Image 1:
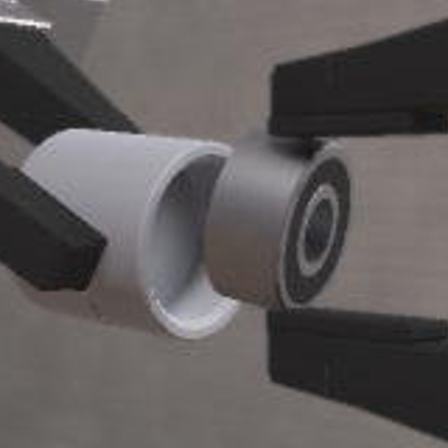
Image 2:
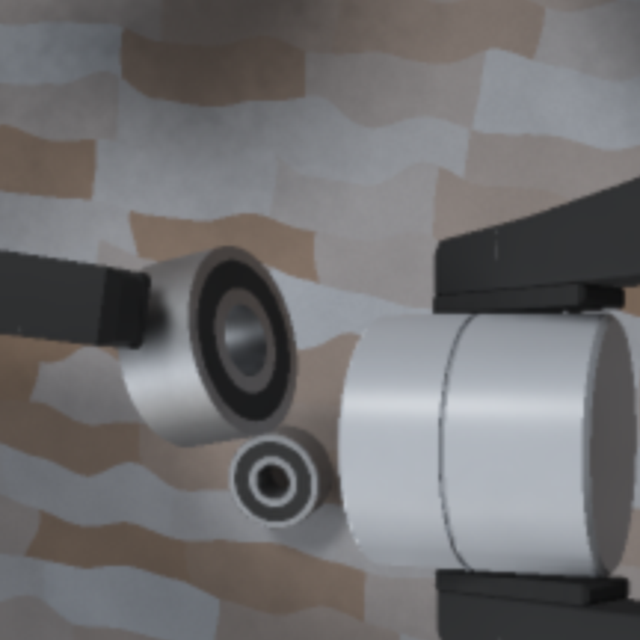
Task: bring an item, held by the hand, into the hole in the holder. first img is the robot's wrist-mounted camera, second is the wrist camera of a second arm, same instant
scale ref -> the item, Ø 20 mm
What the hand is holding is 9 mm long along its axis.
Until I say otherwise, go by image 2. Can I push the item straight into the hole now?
No. Tilt the item's rear end 10° up in the image and 7° closer to the camera, pivoting on its leading end. Shift the item 10 mm down in the image and 5 mm farther from the camera. Then guide it straight in.
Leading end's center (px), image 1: (247, 212)
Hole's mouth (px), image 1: (205, 242)
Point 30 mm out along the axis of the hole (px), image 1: (414, 275)
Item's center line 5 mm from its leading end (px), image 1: (286, 222)
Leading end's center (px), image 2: (246, 340)
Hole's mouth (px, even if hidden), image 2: (384, 439)
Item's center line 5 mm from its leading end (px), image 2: (206, 348)
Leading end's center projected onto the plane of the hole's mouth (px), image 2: (366, 340)
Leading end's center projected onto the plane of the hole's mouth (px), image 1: (158, 200)
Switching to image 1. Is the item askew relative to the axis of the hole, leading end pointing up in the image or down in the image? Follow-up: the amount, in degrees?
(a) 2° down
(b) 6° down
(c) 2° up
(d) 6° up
d
